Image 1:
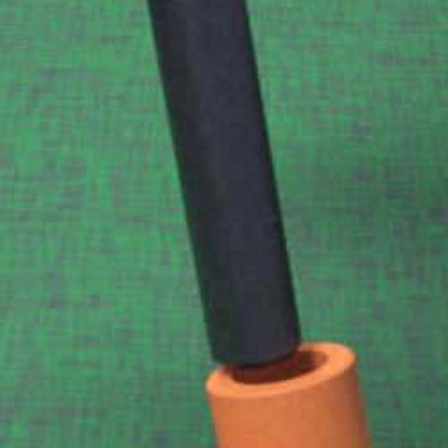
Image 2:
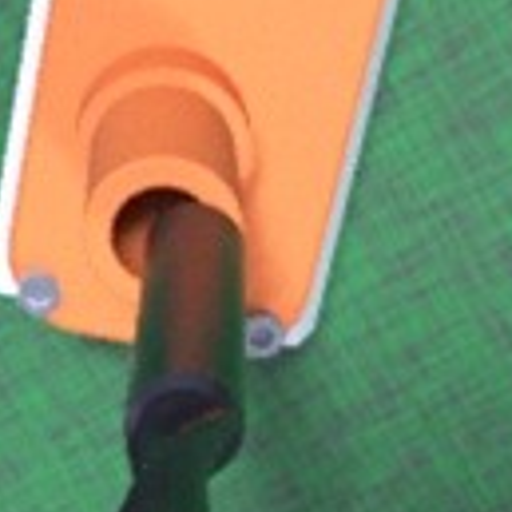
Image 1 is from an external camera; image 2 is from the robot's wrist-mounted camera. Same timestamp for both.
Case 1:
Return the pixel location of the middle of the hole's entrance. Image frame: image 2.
(162, 236)

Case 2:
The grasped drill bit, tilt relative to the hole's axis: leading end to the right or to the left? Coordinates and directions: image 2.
Right

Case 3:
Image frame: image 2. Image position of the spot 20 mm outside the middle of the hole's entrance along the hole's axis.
(162, 303)

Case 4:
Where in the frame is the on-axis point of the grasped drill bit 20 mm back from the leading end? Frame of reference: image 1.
(231, 204)

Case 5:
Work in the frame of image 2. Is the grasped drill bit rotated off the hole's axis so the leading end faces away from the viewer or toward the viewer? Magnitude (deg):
0 degrees

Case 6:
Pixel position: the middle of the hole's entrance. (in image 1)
(279, 367)

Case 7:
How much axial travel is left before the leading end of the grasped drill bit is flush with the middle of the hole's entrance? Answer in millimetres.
1.0 mm

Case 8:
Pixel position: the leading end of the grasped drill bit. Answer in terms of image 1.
(258, 357)

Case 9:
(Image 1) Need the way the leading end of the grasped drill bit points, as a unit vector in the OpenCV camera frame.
[0.21, 0.91, 0.35]

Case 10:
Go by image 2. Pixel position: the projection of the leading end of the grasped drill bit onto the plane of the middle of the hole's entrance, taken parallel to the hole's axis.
(195, 243)

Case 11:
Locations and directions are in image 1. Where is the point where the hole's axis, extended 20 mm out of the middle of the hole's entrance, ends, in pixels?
(248, 213)

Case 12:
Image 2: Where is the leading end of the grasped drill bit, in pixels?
(195, 246)

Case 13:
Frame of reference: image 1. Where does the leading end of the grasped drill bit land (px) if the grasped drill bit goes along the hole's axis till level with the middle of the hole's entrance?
(259, 364)

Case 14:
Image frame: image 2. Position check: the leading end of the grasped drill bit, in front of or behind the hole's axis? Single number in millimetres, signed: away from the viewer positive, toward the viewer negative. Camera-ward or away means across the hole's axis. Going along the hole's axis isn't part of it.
1.0

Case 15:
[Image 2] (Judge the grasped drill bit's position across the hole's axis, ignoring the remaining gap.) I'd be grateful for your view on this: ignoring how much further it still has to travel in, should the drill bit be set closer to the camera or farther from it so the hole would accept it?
closer

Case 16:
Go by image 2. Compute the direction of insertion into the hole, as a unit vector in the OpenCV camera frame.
[0.01, -0.51, 0.86]

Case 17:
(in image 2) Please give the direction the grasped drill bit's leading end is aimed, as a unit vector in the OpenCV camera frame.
[0.04, -0.51, 0.86]
